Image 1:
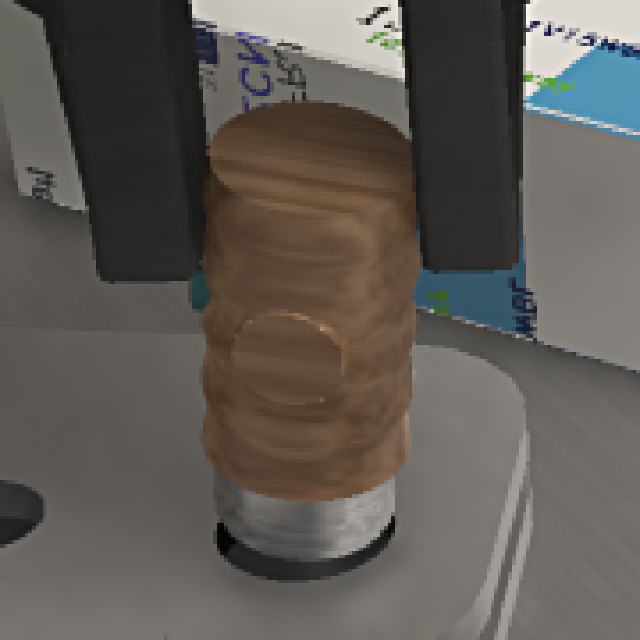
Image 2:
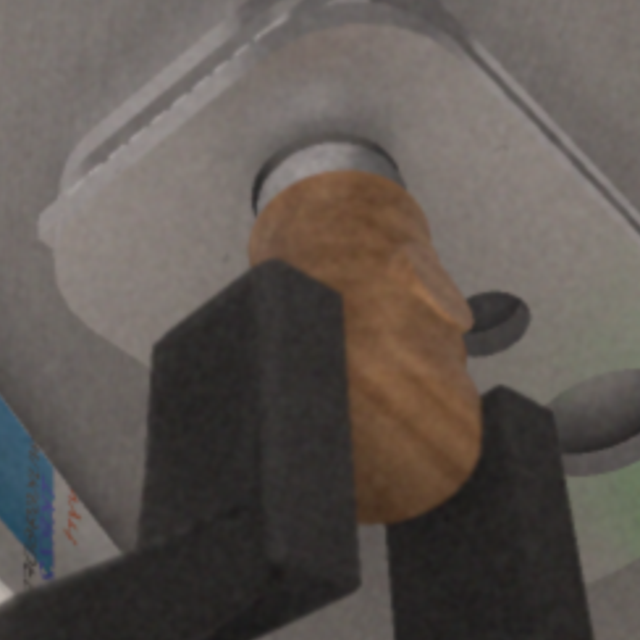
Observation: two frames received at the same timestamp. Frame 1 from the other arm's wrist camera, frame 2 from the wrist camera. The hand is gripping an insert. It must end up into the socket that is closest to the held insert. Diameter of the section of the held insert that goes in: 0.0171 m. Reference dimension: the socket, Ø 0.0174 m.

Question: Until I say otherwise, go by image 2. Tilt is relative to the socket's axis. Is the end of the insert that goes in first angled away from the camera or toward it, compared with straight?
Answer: away
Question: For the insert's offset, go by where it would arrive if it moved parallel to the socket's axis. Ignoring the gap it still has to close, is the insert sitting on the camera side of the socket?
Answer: Yes
